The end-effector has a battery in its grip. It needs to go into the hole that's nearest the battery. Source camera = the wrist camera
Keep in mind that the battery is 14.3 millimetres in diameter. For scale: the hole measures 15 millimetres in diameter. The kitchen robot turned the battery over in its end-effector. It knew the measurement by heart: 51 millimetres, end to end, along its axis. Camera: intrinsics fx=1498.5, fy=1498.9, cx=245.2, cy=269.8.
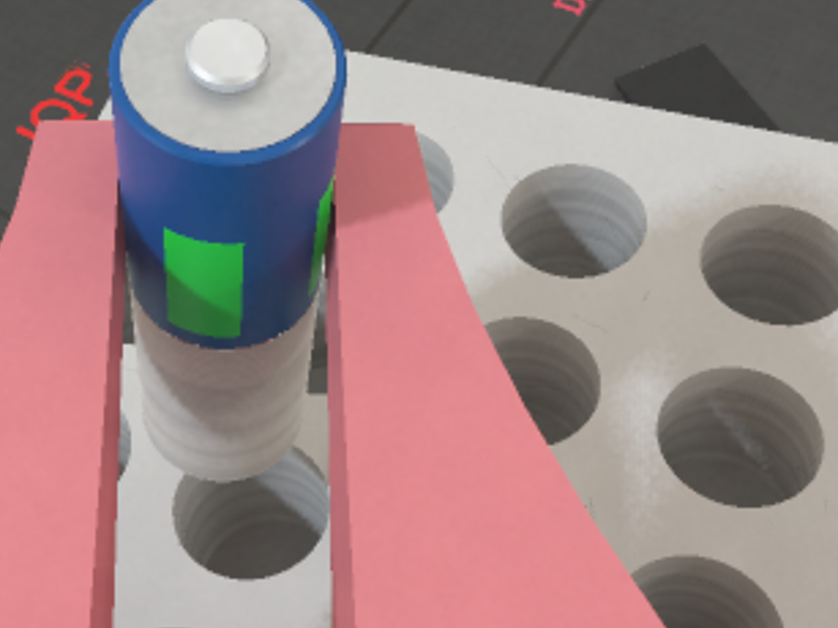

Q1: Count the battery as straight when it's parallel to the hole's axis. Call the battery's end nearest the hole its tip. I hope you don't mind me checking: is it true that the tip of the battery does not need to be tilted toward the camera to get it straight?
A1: No
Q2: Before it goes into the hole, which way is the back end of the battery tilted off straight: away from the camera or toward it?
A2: The back end is tilted 8.3° toward the camera.
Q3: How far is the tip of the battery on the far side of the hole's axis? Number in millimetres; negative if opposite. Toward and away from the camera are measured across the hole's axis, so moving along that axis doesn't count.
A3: +3.4
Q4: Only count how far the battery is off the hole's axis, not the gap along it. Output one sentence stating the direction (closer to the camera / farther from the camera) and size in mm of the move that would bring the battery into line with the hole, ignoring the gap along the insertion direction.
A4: Move it 3.4 mm closer to the camera.
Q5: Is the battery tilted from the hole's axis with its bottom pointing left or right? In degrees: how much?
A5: 6.2° left
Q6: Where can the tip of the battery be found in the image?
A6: x=222, y=407
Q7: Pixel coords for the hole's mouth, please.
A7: x=250, y=506
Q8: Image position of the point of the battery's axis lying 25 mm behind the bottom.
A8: x=225, y=268
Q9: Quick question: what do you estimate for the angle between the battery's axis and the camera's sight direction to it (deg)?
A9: 24.2
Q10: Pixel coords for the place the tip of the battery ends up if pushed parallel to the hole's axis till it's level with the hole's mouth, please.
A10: x=240, y=475
